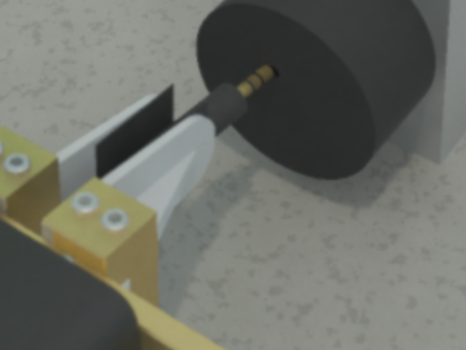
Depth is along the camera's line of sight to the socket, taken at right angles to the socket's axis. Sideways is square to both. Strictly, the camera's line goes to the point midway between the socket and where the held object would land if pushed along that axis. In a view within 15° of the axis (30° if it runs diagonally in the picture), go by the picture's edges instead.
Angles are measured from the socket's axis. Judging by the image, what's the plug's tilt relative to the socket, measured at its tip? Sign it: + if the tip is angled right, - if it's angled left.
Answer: 5°
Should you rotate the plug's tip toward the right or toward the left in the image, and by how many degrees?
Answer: Toward the left, 5°
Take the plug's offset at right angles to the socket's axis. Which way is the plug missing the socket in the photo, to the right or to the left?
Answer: It's missing it to the left.
